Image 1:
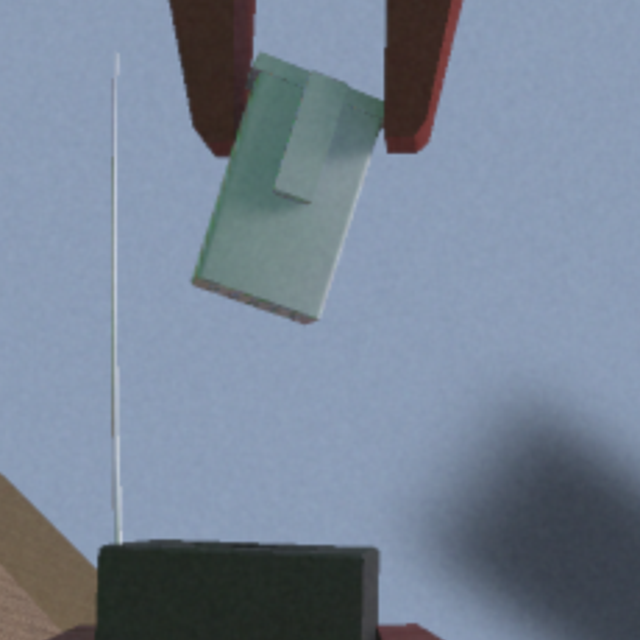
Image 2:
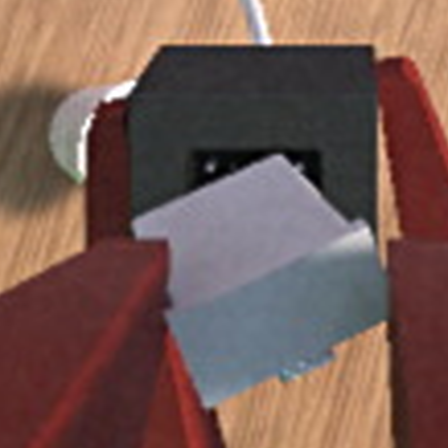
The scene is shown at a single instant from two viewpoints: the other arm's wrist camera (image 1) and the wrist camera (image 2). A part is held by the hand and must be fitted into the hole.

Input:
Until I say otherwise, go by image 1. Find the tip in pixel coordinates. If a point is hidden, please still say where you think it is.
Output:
(253, 302)

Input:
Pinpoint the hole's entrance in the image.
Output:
(248, 546)

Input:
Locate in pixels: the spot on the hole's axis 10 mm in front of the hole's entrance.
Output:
(251, 458)

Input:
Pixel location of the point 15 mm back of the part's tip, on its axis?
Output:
(291, 183)

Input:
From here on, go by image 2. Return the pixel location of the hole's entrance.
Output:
(253, 181)

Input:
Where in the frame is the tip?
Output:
(220, 220)

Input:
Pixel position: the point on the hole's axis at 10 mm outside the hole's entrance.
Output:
(247, 207)

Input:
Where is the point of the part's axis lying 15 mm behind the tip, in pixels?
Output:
(254, 269)

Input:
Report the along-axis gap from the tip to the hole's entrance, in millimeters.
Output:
29

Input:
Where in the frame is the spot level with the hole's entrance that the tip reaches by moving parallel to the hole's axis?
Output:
(242, 144)

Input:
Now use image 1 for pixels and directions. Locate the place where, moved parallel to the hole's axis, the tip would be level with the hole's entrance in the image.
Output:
(246, 544)

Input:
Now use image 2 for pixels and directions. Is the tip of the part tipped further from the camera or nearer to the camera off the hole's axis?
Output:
further

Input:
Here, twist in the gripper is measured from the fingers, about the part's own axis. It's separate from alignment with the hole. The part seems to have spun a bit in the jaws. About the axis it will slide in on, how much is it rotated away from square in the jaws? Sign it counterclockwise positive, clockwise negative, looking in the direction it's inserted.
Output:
21°

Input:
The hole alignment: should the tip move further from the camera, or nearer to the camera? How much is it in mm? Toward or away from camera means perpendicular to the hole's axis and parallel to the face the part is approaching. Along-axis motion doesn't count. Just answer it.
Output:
4 mm further

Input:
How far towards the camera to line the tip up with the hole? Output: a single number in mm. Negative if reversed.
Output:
-4

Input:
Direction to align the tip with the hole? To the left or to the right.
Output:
right

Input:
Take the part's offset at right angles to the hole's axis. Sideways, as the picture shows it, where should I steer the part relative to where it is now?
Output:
Further right

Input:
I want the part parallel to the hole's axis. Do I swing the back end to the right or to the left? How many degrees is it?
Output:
15° left

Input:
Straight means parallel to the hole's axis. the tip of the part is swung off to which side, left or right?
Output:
left

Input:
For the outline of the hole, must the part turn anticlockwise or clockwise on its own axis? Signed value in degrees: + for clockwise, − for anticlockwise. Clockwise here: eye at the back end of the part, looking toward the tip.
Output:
+21

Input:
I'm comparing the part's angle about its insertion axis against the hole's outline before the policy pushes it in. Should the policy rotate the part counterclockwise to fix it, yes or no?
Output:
No.

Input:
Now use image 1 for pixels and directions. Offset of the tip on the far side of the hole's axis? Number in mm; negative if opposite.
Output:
+5
